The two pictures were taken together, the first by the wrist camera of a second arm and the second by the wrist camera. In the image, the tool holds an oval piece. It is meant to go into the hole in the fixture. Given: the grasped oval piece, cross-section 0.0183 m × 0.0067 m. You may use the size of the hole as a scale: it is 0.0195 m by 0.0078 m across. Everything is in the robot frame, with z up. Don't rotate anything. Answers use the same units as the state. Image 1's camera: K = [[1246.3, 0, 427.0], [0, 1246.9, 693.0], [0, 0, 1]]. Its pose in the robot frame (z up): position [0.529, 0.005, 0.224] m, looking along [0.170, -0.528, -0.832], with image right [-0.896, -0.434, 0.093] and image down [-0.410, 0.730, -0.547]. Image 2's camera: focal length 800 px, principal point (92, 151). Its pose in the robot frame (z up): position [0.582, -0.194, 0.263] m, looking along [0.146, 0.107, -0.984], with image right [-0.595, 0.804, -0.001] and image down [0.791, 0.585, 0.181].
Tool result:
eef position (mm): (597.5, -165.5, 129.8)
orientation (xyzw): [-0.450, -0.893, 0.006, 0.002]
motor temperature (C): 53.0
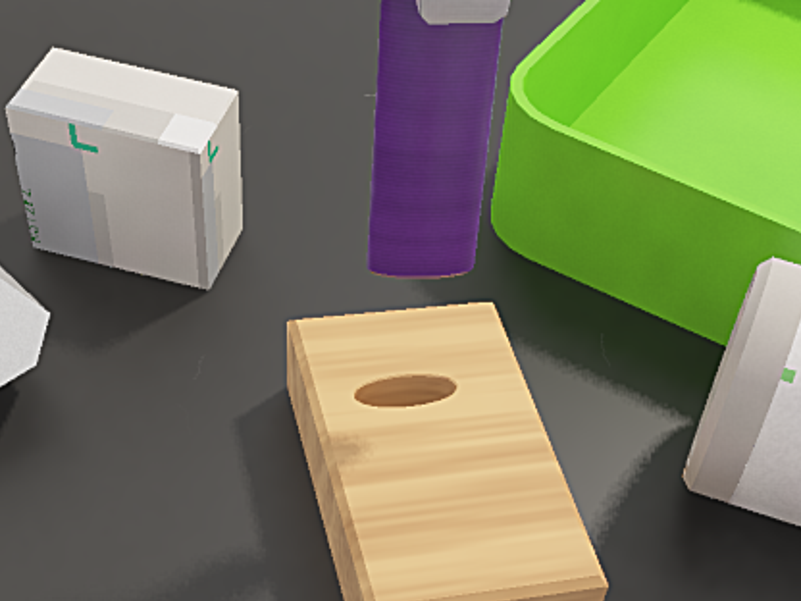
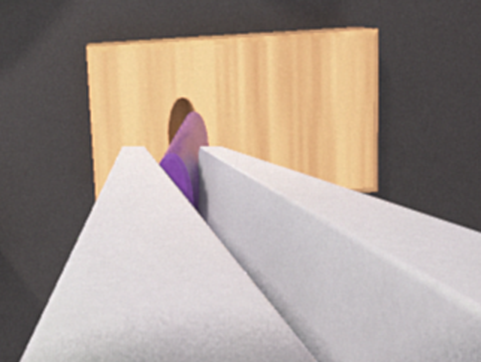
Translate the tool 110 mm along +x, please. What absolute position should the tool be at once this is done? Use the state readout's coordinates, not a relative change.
(707.5, -165.5, 129.8)

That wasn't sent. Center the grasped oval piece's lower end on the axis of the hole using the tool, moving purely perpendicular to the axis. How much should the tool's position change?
(0.0, 0.9, 0.0)
